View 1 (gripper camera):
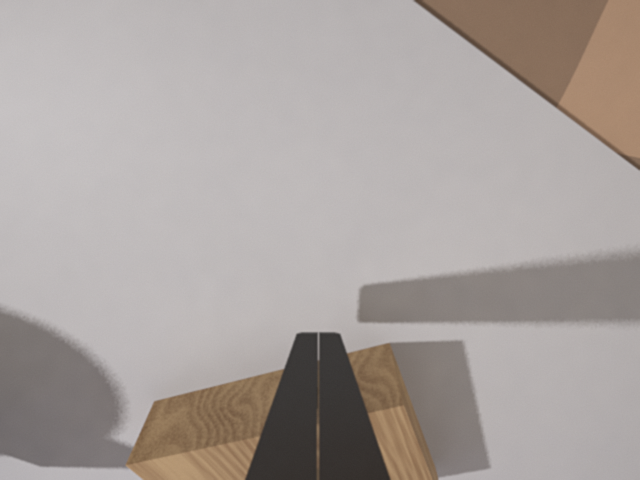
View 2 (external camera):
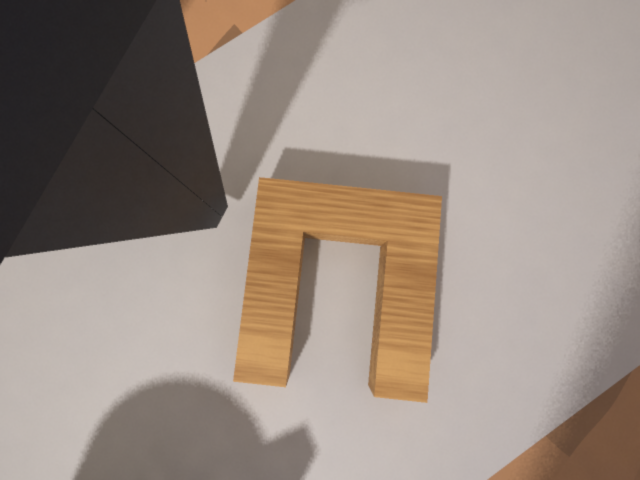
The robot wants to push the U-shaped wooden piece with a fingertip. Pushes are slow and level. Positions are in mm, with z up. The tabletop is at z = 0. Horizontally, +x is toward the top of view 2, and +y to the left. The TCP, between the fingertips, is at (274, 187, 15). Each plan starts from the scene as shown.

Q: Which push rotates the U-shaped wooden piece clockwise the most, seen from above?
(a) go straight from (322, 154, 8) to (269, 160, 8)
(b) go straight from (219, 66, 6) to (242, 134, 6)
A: (b)
